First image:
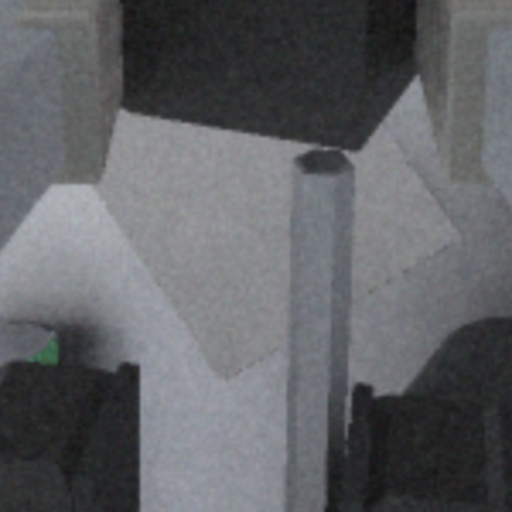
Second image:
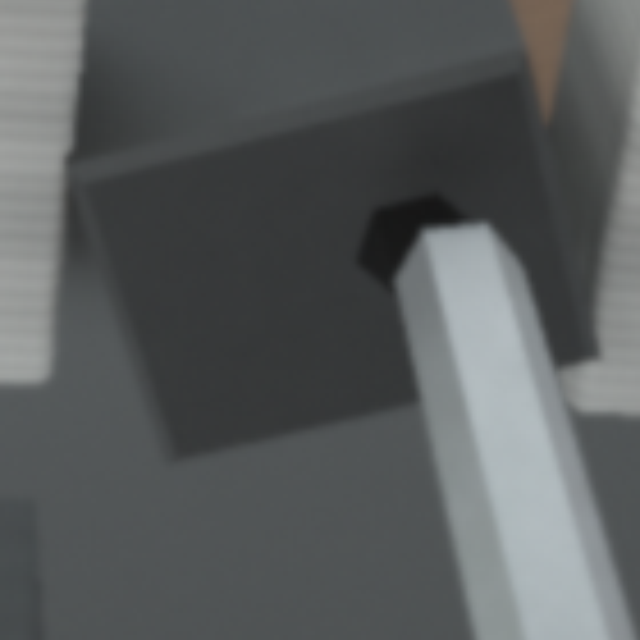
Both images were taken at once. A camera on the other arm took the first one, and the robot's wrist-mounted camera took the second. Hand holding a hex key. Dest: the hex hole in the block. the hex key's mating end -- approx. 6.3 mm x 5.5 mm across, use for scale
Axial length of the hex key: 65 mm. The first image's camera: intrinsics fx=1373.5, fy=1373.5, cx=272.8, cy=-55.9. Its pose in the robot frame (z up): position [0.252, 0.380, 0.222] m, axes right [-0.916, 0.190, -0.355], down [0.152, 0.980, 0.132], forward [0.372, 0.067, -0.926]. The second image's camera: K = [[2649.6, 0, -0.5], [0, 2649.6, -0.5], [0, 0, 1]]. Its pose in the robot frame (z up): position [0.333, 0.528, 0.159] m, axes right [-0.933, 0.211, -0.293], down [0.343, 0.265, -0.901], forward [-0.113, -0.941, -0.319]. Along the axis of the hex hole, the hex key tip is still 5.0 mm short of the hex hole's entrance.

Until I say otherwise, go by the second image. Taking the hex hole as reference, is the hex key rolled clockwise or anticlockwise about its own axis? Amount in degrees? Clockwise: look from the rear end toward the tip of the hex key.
9° clockwise
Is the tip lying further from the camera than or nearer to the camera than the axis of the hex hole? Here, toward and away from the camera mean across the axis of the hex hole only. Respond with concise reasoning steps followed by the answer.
The second image: tip at [457, 269], hex hole at [418, 246]
The first image: tip at [323, 159], hex hole at [313, 105]
Let g be the gap along the axis, d the offset away from the second image's camera, and s the offset to the right in the second image
s ≈ 1.7 mm
In the second image it looks 1.6 mm out along the axis: 0.56 g + 0.83 d - 0.01 s = 1.6
In the first image it looks 5.3 mm out along the axis: 0.92 g - 0.37 d + 0.12 s = 5.3
Solving: g = 5.0 mm, d = -1.4 mm
So: Nearer
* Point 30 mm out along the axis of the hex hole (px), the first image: [307, 368]
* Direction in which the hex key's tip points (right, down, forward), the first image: [0.01, -0.96, -0.28]
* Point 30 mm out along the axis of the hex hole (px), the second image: [512, 630]
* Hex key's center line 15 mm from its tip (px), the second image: [505, 451]
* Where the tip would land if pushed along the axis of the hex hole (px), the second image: [443, 216]
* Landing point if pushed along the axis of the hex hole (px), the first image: [324, 113]
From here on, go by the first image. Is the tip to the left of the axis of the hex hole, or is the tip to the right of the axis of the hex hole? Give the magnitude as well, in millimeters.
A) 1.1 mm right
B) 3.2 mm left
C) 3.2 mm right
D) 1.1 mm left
A
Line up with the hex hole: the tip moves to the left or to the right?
Left
